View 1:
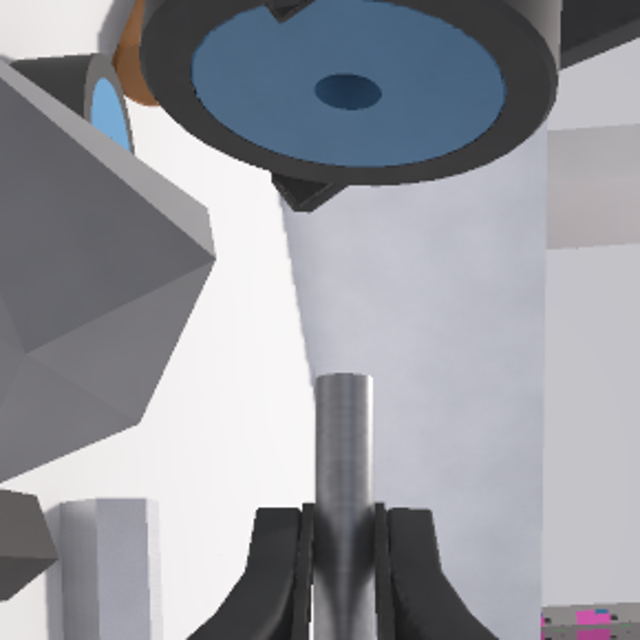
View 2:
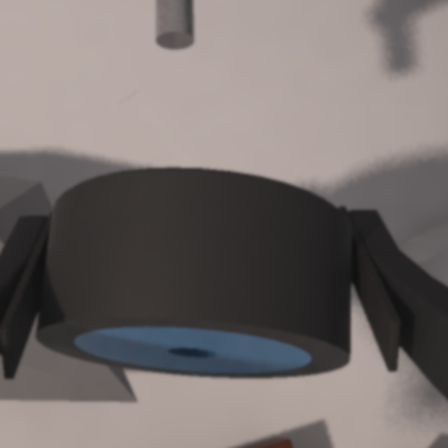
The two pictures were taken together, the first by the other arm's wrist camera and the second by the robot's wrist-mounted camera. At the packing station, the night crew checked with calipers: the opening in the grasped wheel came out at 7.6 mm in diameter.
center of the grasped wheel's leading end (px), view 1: x=347, y=92
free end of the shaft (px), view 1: x=344, y=380
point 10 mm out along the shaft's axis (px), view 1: x=345, y=293
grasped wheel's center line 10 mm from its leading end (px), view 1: x=353, y=14
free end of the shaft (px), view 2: x=175, y=40
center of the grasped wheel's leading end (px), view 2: x=202, y=222
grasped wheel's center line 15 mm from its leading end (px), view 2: x=195, y=315
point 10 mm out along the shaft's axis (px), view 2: x=175, y=95
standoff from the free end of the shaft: 32 mm
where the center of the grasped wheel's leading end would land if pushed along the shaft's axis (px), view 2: x=199, y=40
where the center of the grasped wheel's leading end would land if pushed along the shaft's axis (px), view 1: x=346, y=371
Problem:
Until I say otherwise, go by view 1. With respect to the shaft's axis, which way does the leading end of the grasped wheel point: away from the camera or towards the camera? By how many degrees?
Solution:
5° towards
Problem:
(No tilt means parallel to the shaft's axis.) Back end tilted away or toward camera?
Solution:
away
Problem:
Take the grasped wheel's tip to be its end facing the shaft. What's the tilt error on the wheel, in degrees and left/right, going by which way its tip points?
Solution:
4° left
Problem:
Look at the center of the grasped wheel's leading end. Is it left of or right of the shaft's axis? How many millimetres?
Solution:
0 mm
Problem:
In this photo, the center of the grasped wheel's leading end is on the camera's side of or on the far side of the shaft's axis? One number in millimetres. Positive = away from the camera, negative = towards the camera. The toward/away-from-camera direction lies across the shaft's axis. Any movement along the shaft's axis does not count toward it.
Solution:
-4
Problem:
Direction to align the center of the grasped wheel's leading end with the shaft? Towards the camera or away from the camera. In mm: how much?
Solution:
4 mm away
